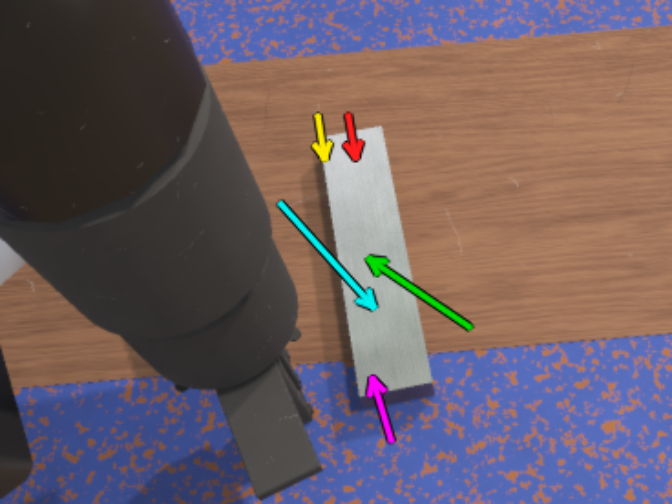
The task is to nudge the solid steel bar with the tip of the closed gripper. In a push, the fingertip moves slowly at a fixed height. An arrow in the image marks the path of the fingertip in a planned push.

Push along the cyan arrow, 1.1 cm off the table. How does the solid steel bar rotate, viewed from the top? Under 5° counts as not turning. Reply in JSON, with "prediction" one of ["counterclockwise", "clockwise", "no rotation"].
{"prediction": "counterclockwise"}
